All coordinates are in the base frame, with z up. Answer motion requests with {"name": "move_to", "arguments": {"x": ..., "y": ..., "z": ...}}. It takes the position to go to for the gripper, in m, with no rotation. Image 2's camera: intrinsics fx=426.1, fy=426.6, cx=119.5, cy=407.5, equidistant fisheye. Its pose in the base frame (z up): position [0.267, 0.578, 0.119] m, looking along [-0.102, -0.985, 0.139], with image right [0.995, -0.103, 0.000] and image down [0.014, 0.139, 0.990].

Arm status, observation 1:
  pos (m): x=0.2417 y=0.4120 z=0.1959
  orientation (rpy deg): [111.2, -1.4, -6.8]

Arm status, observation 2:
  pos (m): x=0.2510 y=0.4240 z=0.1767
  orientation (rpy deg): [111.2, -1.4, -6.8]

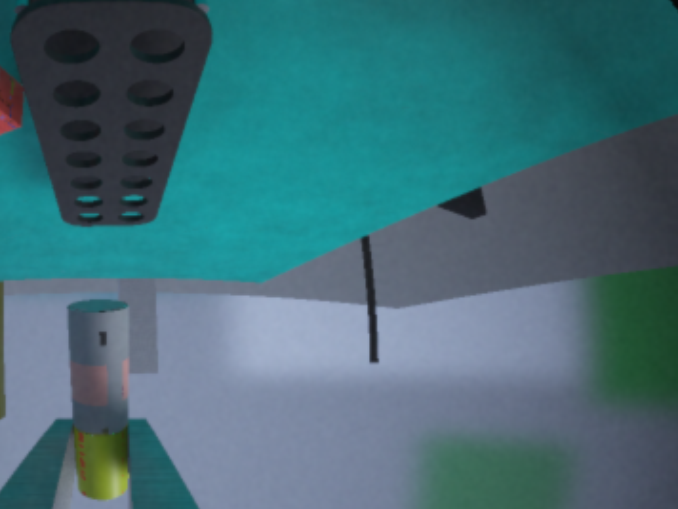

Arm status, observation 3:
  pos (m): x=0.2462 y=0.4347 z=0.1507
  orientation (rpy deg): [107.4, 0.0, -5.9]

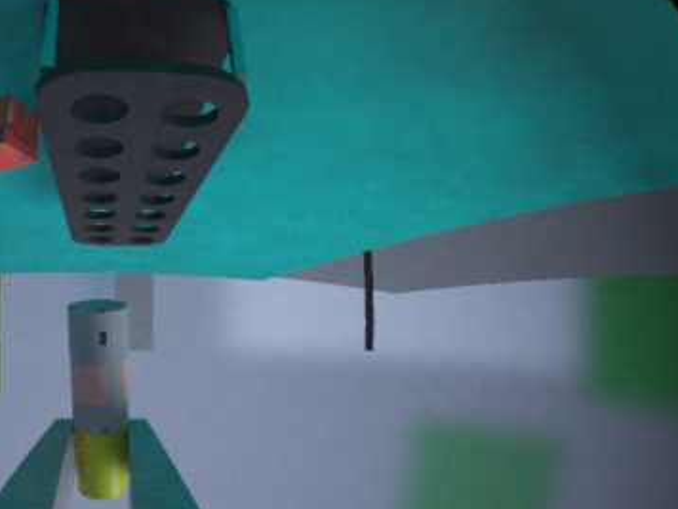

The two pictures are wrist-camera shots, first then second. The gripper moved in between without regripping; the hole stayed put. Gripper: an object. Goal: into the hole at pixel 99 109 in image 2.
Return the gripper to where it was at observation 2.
{"name": "move_to", "arguments": {"x": 0.2510, "y": 0.4240, "z": 0.1767}}

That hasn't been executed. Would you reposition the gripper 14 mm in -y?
{"name": "move_to", "arguments": {"x": 0.2462, "y": 0.4207, "z": 0.1507}}

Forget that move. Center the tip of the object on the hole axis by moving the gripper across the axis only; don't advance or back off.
{"name": "move_to", "arguments": {"x": 0.2465, "y": 0.4378, "z": 0.1507}}
